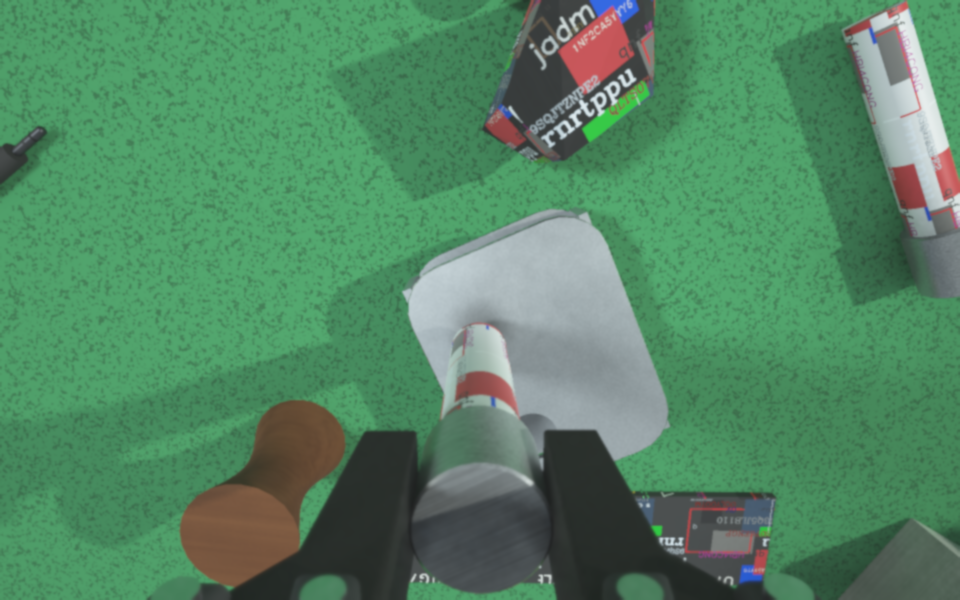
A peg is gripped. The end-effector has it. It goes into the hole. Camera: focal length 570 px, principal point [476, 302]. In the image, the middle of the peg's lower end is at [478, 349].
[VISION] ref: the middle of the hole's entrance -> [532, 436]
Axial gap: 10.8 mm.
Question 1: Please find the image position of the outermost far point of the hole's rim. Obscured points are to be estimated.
[535, 459]
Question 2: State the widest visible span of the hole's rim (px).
51
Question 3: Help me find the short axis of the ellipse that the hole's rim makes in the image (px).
46
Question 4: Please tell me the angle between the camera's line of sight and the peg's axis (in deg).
16
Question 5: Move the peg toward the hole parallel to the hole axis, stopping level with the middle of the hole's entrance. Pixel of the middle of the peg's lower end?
[478, 339]
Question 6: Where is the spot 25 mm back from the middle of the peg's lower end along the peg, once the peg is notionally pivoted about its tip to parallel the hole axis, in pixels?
[478, 378]
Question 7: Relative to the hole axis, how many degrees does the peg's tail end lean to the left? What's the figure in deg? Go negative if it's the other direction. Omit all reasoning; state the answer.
0
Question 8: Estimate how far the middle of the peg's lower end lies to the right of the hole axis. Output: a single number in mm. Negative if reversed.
-14.5
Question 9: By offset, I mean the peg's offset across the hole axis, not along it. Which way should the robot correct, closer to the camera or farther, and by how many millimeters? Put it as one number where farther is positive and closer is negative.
+38.6 mm
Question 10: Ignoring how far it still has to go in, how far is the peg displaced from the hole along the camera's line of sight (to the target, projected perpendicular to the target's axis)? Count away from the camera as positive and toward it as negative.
-38.6 mm
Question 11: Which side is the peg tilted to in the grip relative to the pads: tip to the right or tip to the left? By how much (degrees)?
0°
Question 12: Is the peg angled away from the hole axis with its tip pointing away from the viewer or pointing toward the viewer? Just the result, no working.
Away
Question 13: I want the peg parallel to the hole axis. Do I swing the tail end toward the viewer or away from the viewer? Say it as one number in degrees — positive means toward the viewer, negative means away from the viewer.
-3
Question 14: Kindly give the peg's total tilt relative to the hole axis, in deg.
3
